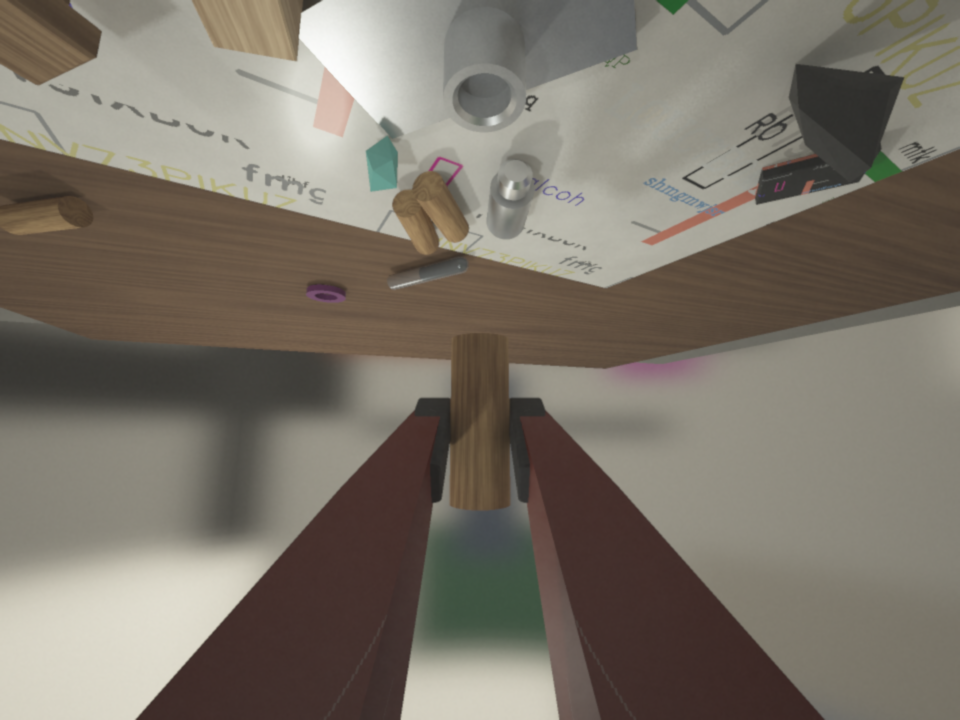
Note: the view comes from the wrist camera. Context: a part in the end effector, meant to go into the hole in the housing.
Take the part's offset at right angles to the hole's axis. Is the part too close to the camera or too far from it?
Too far
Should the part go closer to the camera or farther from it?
Closer
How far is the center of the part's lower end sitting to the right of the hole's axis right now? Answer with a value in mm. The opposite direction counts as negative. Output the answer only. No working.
-1.6
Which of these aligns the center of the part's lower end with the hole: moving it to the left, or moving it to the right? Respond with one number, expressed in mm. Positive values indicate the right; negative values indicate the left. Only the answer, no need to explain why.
1.6
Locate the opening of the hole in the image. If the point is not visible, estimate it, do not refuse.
[484, 101]
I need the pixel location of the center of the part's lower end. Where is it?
[480, 339]
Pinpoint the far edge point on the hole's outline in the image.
[484, 122]
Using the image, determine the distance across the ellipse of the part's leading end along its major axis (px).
57 px
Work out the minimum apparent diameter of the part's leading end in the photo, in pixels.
13 px
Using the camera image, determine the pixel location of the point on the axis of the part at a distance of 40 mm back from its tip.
[480, 473]
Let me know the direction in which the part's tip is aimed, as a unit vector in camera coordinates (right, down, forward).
[0.00, -0.99, 0.17]
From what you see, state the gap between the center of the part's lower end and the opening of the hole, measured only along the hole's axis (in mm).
81.0 mm
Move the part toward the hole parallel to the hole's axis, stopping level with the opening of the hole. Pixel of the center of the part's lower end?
[480, 109]
